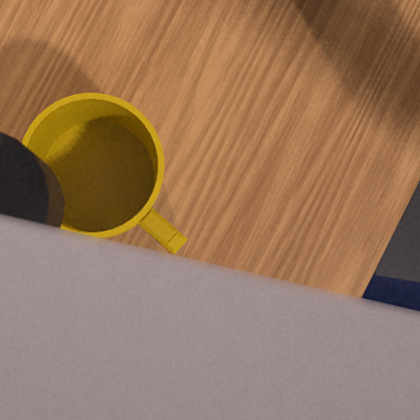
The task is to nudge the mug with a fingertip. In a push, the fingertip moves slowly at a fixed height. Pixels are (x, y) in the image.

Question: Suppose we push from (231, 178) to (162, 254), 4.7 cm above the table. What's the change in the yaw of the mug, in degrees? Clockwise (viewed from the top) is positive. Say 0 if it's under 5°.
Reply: 18
